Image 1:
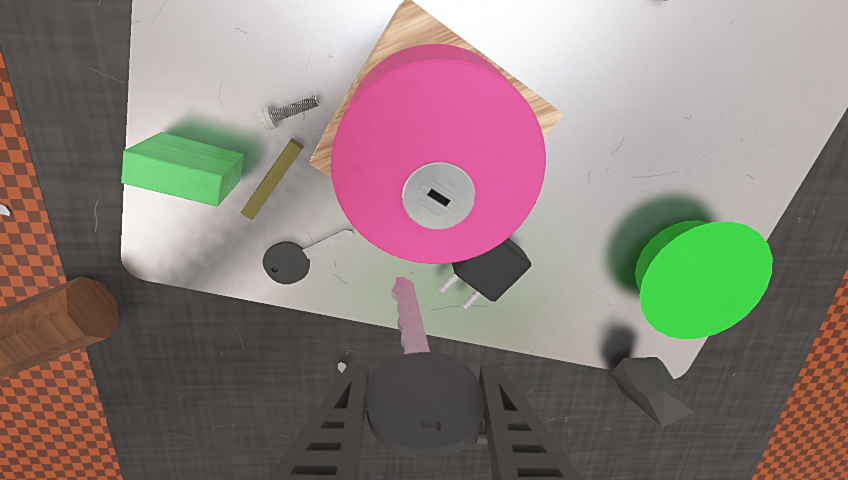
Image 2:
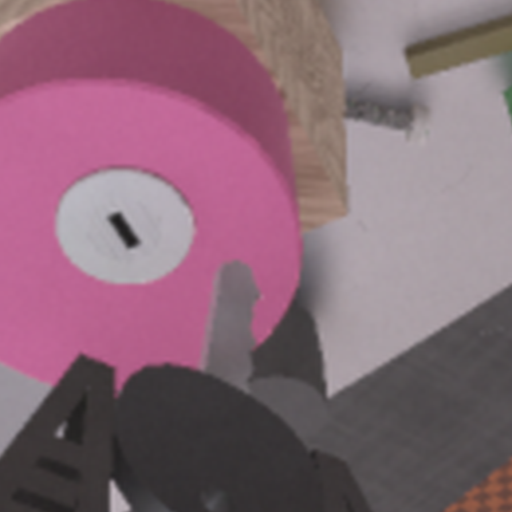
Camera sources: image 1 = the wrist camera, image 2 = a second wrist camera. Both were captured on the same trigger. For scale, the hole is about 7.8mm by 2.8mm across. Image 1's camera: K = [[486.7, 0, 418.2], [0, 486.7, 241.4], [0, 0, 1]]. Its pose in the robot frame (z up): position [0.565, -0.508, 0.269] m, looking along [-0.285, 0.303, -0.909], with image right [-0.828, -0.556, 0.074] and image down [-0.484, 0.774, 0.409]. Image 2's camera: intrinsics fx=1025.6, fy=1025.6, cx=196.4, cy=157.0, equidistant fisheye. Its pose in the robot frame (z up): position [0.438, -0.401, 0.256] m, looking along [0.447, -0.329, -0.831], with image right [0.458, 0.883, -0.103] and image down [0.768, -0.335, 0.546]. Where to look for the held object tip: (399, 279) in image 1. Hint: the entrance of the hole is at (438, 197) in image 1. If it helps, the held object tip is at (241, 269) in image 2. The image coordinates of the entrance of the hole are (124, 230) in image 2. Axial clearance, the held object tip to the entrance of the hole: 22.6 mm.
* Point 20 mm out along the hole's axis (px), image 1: (442, 225)
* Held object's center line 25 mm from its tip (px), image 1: (411, 338)
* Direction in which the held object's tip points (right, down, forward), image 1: [-0.16, -0.55, 0.82]
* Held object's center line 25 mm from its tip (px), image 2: (229, 363)
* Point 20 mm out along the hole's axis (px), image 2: (114, 303)
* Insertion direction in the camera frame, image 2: [0.02, -0.51, 0.86]
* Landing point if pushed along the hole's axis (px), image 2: (239, 187)
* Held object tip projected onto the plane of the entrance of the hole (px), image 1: (400, 243)
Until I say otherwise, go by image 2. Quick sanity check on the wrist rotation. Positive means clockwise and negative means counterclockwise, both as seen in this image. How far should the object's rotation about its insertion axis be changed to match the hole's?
33°
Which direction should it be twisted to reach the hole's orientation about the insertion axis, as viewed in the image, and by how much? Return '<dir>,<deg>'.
clockwise,33
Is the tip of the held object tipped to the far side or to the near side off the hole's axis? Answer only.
Far side
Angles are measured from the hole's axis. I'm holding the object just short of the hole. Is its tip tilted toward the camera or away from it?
Away from the camera.
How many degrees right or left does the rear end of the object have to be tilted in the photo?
5° right.
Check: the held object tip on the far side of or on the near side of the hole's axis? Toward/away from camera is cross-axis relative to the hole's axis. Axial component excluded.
Near side
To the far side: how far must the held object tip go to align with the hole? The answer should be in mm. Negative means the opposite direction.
10
